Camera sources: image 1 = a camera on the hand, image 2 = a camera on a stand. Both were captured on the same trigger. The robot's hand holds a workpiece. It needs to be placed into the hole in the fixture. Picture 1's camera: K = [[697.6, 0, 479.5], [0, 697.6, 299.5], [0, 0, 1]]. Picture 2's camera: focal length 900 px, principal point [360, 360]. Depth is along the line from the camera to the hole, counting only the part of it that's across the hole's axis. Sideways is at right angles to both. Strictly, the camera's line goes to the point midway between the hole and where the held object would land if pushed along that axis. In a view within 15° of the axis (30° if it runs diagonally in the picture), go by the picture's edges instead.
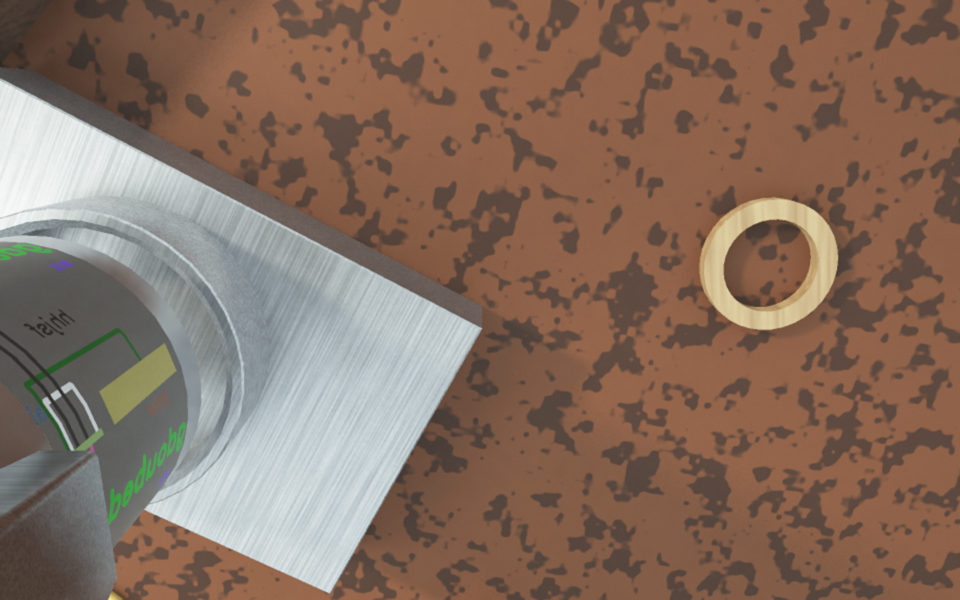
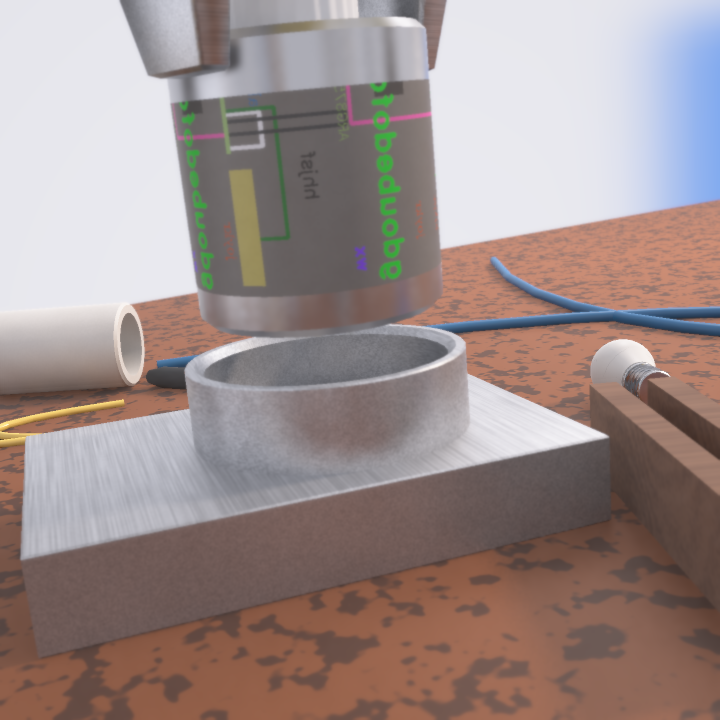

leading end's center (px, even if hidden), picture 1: [53, 381]
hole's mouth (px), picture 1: [81, 368]
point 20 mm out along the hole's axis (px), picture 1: [22, 407]
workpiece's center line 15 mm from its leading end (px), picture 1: [7, 410]
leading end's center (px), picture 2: [323, 307]
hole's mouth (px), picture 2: [325, 352]
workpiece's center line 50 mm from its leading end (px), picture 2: [300, 93]
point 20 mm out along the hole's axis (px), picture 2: [317, 271]
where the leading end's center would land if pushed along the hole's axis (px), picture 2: [327, 353]
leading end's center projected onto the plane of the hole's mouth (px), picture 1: [85, 361]

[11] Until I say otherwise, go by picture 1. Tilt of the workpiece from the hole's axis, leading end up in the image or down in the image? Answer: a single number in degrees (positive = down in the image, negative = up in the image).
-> 0.2

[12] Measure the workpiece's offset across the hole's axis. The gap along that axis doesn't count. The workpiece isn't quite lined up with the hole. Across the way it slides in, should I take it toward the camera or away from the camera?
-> away

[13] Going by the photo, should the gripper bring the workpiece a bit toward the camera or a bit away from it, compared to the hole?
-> A bit away from the camera, 1.9 mm.

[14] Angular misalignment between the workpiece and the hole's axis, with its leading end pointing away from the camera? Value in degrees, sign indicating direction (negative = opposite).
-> 3.3
